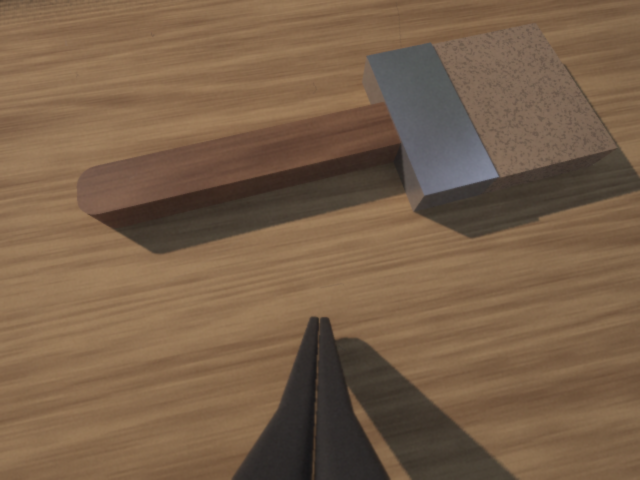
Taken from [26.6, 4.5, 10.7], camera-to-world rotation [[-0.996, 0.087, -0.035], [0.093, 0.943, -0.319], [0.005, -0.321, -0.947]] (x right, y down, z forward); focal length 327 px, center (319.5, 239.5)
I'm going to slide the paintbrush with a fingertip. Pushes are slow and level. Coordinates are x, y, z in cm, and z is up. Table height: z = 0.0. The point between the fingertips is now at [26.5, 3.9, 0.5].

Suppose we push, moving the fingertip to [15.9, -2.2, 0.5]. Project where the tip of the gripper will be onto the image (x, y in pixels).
[586, 133]

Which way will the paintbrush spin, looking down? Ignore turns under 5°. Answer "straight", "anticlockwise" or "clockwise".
anticlockwise

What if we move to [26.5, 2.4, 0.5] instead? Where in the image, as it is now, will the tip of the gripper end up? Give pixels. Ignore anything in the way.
[315, 280]
